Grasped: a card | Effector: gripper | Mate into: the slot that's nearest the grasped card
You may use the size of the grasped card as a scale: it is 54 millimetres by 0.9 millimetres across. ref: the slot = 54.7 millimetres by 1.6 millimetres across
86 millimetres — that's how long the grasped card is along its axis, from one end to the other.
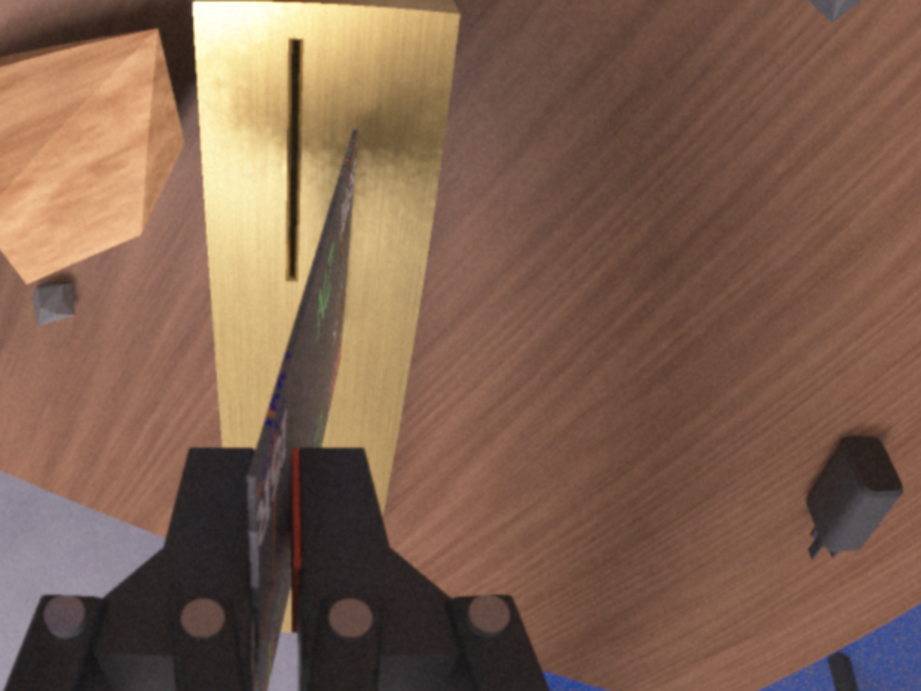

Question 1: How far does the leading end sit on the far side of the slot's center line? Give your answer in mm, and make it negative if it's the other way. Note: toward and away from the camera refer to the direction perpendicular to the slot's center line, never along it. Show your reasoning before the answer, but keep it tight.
Leading end at [346, 253], slot at [293, 170]
Gap along the axis ≈ 8.4 mm
Pushed straight in, it lands at [347, 231]
Its miss has a component of 57.3 px farther from the camera
Scale that way ≈ 4.17 px/mm
Offset = 57.3 / 4.17 = 13.7 mm
Answer: 13.7
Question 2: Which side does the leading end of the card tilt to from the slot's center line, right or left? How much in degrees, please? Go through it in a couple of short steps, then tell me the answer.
Leading end at [346, 253]
50 mm back along its center line: [306, 423]
If it were straight, that would be at [343, 441]
The difference has a component of 38.9 px left
At about 6.61 px/mm, that's 38.9 / 6.61 = 5.9 mm
Its tail end leans asin(5.9 / 50) = 7° that way, so its leading end points right
Answer: right, 7°
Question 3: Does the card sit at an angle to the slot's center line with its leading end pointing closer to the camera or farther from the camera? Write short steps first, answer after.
If it were straight, the card would be seen about 34° from end-on
It's seen about 31° from end-on
Its tail end leans 34 - 31 = 3° closer to the camera, so its leading end points farther from the camera
Answer: farther
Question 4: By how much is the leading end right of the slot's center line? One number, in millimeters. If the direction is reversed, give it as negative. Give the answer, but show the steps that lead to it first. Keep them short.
Leading end at [346, 253], slot at [293, 170]
Gap along the axis ≈ 8.4 mm
Pushed straight in, it lands at [347, 231]
Its miss has a component of 56.9 px right
Scale that way ≈ 4.91 px/mm
Offset = 56.9 / 4.91 = 11.6 mm
Answer: 11.6
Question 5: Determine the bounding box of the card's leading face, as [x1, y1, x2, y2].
[337, 135, 357, 353]
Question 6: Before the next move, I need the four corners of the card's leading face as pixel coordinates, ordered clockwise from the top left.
[352, 135], [357, 136], [341, 353], [337, 352]
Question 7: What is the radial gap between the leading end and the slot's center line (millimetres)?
18.0 mm
